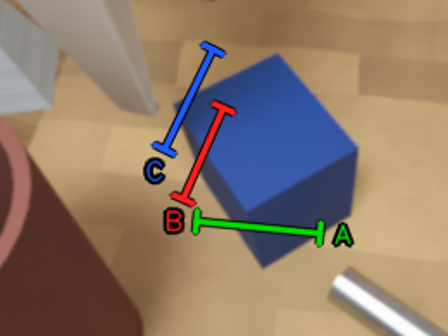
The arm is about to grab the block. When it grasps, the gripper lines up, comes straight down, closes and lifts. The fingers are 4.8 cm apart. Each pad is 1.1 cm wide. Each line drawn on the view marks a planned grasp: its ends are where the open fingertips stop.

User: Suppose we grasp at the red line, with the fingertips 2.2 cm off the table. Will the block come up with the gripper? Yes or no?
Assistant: No
